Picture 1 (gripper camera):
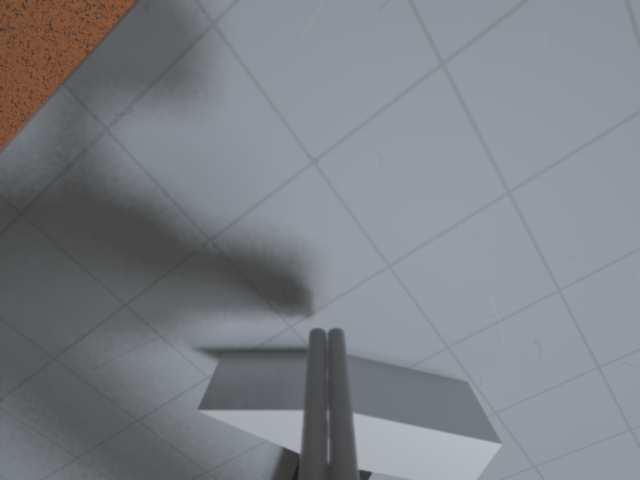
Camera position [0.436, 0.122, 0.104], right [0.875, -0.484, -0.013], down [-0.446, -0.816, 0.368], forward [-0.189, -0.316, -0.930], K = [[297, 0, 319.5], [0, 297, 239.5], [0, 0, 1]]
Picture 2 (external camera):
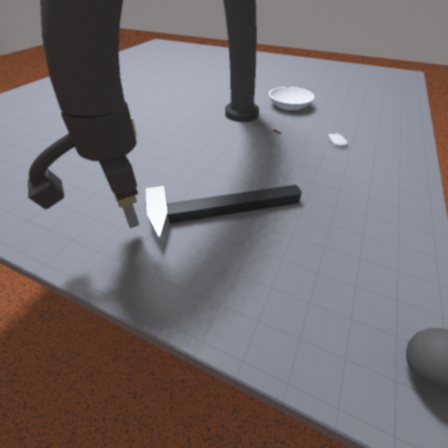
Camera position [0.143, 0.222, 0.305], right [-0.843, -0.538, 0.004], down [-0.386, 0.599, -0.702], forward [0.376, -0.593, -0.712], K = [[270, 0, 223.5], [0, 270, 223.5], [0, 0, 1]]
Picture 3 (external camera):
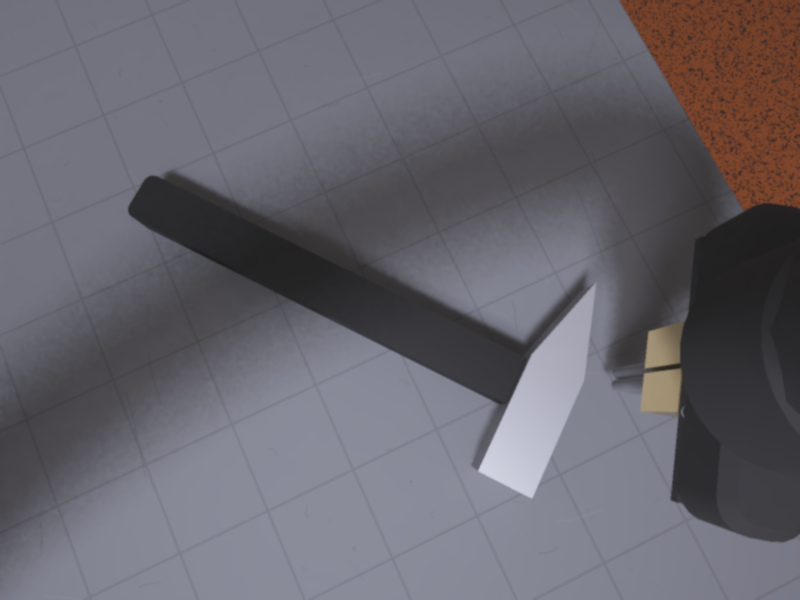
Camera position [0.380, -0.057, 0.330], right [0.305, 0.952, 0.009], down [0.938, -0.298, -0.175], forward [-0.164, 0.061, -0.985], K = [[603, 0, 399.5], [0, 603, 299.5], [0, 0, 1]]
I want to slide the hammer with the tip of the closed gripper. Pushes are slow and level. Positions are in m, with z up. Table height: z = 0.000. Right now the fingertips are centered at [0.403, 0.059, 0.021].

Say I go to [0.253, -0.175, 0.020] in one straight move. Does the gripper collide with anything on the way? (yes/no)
yes
